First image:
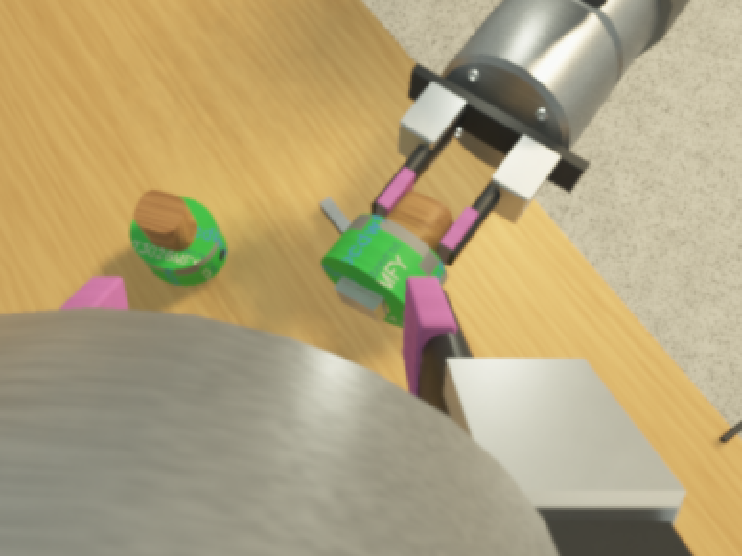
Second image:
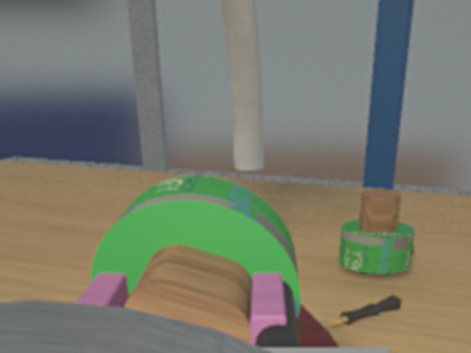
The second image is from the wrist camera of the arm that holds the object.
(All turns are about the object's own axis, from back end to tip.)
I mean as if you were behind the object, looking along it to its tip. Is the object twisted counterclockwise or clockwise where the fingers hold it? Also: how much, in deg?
Clockwise, 19°

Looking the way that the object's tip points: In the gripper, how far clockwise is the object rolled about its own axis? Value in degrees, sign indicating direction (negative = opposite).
19

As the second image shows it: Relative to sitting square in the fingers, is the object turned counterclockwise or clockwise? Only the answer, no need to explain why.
Clockwise

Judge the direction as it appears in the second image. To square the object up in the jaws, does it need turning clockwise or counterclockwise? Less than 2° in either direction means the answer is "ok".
Counterclockwise
